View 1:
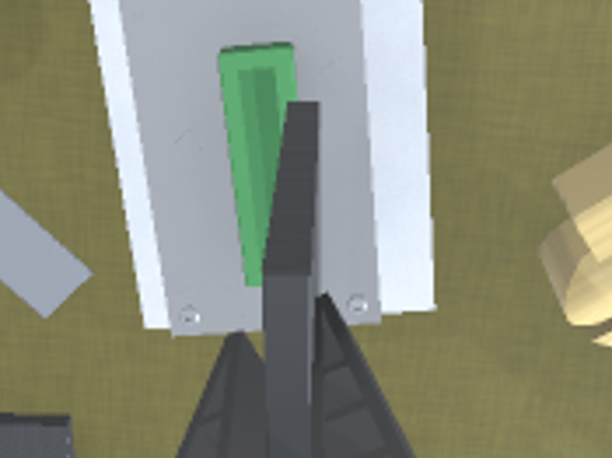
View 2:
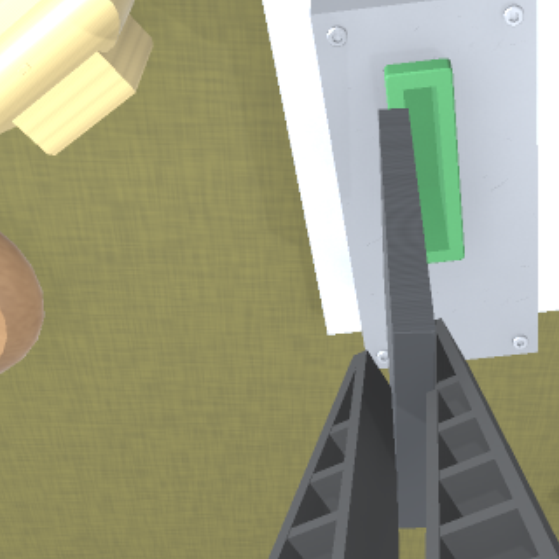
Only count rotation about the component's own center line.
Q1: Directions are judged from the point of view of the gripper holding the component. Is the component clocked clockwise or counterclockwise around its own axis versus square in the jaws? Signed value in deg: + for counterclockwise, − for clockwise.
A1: -26
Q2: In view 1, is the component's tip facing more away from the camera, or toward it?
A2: Away
